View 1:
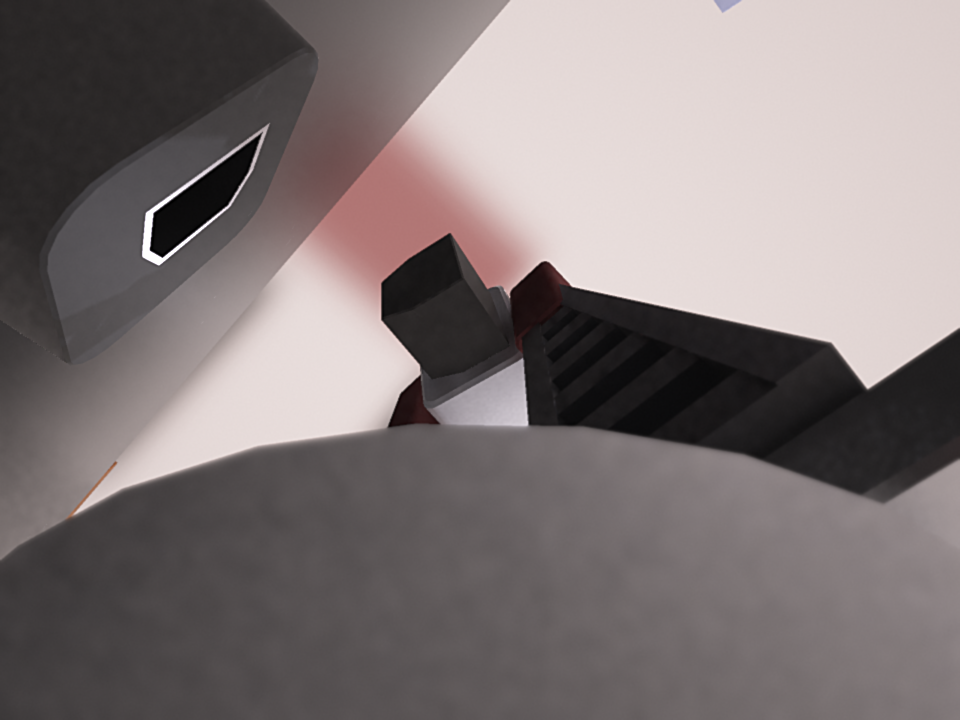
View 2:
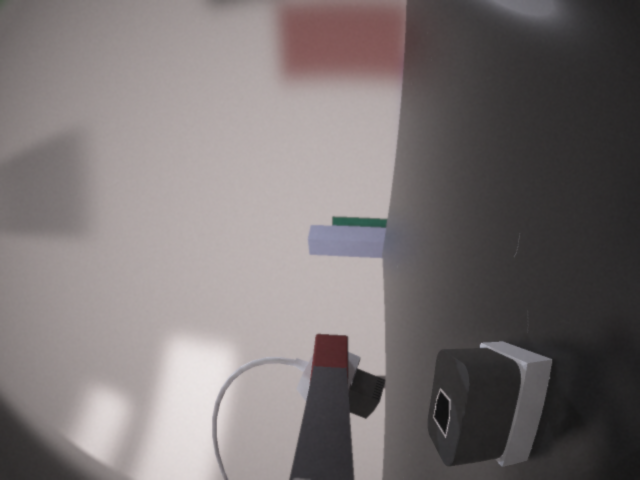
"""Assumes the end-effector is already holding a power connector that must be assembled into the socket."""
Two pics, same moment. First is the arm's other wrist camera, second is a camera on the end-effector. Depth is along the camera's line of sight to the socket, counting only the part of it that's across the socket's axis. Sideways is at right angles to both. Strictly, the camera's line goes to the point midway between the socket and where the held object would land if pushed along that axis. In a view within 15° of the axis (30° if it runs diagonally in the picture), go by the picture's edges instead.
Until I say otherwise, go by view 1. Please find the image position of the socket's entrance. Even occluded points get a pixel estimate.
(203, 202)
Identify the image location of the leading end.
(417, 276)
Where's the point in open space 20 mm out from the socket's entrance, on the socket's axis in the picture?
(335, 308)
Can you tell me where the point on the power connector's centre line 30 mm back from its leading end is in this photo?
(507, 396)
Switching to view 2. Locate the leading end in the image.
(377, 397)
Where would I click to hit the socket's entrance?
(442, 410)
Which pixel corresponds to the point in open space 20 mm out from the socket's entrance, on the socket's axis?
(395, 412)
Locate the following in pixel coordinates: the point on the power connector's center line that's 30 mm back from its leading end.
(315, 371)
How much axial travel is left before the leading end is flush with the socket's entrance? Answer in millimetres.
26.3 mm
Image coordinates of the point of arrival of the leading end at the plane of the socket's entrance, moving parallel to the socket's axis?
(433, 396)
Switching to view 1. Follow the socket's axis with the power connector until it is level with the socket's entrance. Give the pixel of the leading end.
(274, 149)
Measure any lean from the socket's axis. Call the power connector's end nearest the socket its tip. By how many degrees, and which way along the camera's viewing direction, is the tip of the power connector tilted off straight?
18.5° toward the camera
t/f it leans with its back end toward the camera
false
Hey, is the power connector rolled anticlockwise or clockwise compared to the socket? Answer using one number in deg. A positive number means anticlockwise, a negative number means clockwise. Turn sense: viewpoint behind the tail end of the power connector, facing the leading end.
-36.5
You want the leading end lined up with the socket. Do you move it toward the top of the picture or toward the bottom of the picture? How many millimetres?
down, 11.2 mm
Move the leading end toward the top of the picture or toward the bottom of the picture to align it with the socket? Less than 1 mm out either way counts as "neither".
down
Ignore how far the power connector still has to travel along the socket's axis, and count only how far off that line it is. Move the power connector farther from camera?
No
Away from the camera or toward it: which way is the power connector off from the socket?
away
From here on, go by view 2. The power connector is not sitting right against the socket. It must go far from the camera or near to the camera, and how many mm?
Near to the camera, by 12.5 mm.
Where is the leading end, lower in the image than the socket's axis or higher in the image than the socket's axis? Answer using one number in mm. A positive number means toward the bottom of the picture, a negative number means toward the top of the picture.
-6.6
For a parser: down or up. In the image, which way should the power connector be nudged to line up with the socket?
down
